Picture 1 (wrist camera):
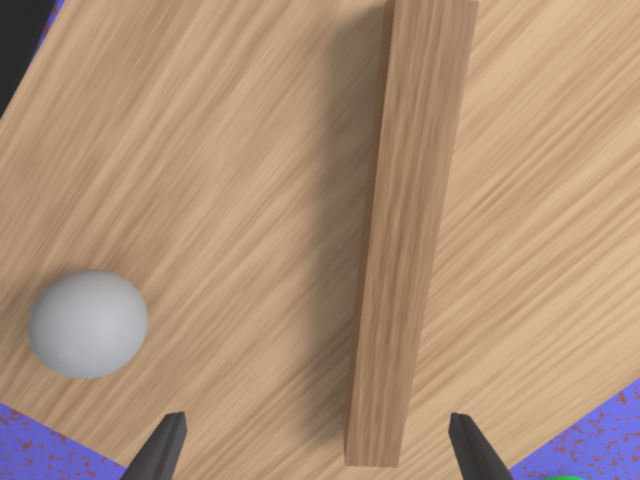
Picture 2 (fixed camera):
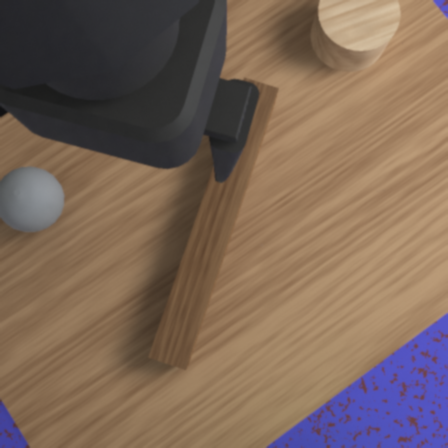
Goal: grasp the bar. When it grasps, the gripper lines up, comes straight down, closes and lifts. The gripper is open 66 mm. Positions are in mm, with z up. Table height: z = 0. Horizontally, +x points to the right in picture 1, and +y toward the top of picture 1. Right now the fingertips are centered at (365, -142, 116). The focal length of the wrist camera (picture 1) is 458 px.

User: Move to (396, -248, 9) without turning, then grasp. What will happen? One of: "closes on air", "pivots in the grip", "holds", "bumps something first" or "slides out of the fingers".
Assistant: holds

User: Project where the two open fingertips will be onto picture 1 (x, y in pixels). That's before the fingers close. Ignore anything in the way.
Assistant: (315, 415) and (433, 415)

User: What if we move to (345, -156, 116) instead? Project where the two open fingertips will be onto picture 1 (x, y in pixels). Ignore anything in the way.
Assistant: (114, 460) and (364, 461)

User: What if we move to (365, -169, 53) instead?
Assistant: (236, 348) and (400, 349)

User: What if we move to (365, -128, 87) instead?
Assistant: (206, 310) and (429, 311)
